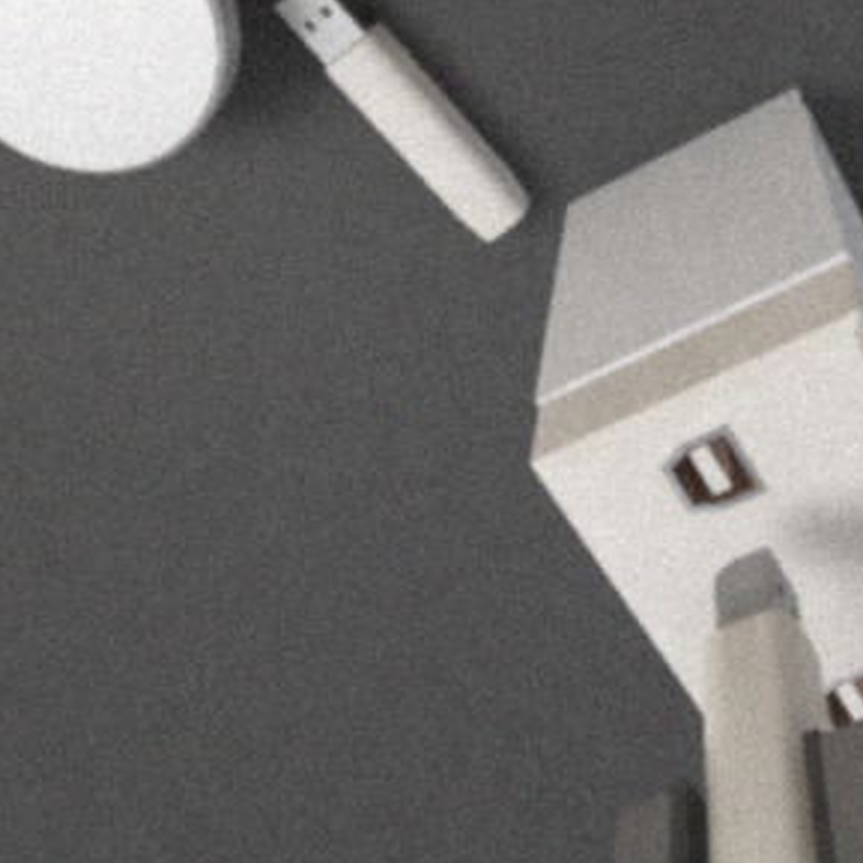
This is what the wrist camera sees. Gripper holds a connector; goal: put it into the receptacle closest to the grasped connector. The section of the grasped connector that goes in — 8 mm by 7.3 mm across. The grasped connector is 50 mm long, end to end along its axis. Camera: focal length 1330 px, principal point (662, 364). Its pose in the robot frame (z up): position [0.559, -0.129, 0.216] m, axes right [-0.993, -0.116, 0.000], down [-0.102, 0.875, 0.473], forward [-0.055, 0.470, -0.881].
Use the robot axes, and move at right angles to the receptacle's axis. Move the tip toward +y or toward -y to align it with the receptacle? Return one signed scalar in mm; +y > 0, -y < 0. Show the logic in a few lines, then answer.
Move to the right ≈ -3.9 mm, along [-0.98, -0.20, 0.00]
Move further from the camera ≈ -7.3 mm, along [-0.20, 0.98, 0.00]
y: -3.9 × -0.2 + -7.3 × 0.98 = -6.4 mm
Answer: -6.4
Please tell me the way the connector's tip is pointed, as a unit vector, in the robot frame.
[0.00, 0.00, -1.00]
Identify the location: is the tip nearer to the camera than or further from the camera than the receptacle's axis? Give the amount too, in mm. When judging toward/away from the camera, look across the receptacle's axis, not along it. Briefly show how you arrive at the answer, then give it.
Tip at (753, 581), receptacle at (710, 474)
Gap along the axis ≈ 11.3 mm
Pushed straight in, it lands at (747, 523)
Its miss has a component of 51.6 px further from the camera
Scale that way ≈ 7.08 px/mm
Offset = 51.6 / 7.08 = 7.3 mm
Answer: Further, 7.3 mm
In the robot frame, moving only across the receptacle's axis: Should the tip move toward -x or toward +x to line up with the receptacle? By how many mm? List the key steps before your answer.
Move to the right ≈ -3.9 mm, along [-0.98, -0.20, 0.00]
Move further from the camera ≈ -7.3 mm, along [-0.20, 0.98, 0.00]
x: -3.9 × -0.98 + -7.3 × -0.2 = 5.3 mm
Answer: +x, 5.3 mm
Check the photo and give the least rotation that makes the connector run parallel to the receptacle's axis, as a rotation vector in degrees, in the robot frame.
[0, 0, 0]
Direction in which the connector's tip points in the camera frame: [0.00, -0.47, 0.88]
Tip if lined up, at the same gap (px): (714, 530)
